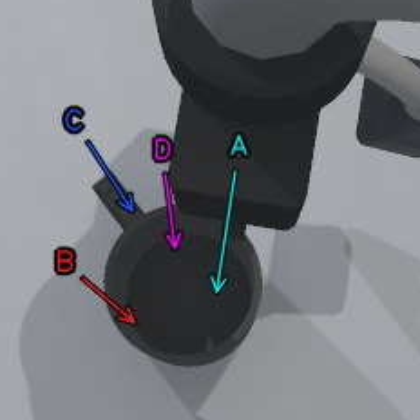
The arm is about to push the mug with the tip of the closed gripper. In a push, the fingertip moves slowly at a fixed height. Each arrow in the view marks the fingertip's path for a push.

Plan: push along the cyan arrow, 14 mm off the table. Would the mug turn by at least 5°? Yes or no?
Yes
